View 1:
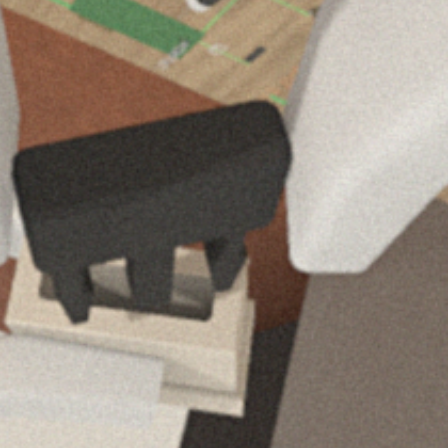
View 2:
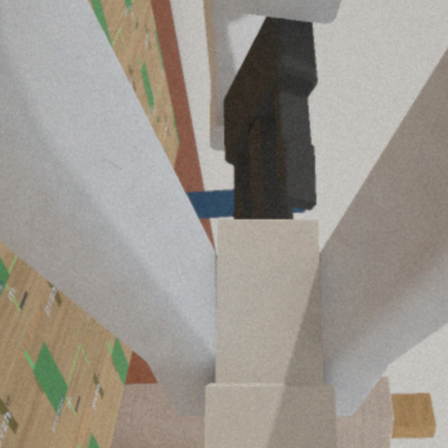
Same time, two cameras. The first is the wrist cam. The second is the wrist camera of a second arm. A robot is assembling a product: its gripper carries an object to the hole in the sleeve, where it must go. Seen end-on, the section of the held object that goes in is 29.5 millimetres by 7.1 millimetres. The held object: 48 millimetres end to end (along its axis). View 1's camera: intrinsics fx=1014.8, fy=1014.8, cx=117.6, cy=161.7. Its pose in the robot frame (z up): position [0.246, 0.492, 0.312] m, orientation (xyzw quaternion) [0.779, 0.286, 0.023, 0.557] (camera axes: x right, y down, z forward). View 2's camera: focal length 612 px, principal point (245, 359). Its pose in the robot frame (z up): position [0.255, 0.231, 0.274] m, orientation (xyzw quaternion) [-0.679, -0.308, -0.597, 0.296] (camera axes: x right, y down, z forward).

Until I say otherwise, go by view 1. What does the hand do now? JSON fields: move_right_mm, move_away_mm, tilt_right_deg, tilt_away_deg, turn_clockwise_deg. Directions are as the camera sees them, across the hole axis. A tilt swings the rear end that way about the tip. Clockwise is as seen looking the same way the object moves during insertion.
{"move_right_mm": -3.4, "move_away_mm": 3.9, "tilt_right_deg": -5, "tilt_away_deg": 0, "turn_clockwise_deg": 23}
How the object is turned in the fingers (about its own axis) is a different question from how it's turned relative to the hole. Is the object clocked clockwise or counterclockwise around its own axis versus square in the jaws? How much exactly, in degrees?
counterclockwise, 13.8°
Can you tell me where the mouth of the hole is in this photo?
(126, 288)
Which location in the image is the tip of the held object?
(147, 287)
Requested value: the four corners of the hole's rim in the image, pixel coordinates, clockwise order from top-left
(45, 255), (217, 278), (211, 323), (36, 298)
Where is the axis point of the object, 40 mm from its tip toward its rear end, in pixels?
(151, 185)
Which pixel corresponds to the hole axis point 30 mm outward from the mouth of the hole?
(107, 225)
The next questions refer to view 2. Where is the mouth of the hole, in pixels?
(264, 265)
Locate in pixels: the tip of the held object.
(273, 233)
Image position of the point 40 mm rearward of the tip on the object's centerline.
(265, 87)
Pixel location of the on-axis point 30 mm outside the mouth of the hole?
(263, 137)
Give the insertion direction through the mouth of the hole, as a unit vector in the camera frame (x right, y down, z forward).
[0.00, 0.96, -0.26]
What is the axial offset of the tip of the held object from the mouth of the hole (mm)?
9.6 mm
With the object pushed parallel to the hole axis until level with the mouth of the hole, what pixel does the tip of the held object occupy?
(273, 274)
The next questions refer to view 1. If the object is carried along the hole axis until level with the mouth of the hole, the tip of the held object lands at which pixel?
(151, 304)
